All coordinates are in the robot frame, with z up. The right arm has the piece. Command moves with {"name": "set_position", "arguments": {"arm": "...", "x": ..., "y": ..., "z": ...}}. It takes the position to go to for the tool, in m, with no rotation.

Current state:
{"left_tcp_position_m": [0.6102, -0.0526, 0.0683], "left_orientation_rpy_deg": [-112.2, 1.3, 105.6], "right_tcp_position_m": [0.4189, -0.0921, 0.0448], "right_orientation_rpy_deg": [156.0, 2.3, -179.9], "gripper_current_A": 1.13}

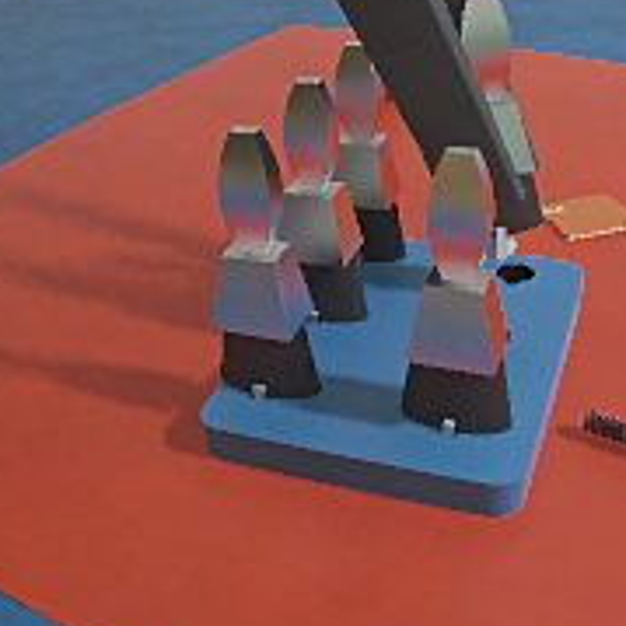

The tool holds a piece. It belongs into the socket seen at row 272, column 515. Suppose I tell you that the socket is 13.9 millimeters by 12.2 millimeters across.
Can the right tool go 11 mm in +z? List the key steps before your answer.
Now at [0.4189, -0.0921, 0.0448]
Move by [0.0000, 0.0000, 0.0110]
x: 0.4189 + 0.0000 = 0.4189
y: -0.0921 + 0.0000 = -0.0921
z: 0.0448 + 0.0110 = 0.0558
Answer: {"name": "set_position", "arguments": {"arm": "right", "x": 0.4189, "y": -0.0921, "z": 0.0558}}
